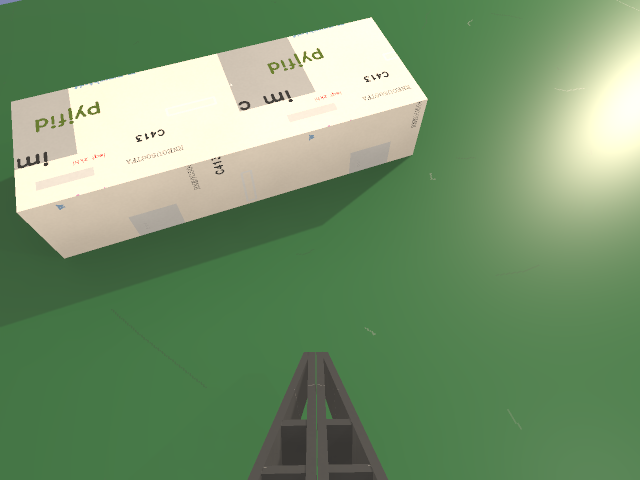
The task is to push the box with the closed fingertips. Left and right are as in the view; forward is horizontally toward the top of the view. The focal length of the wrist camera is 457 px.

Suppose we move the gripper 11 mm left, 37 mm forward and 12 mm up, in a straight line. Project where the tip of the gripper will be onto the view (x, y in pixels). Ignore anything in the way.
(271, 204)

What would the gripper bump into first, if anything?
Nothing
